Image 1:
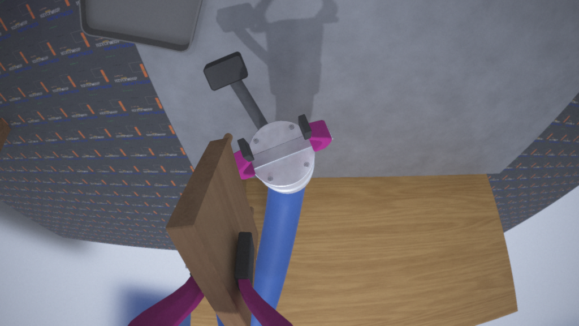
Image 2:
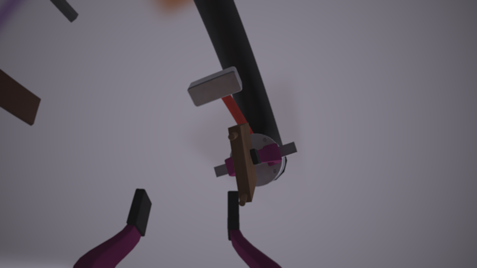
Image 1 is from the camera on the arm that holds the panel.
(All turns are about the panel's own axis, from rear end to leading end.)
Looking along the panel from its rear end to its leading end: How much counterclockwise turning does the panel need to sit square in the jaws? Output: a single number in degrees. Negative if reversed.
-10
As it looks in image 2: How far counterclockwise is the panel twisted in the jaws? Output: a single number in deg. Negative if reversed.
-10
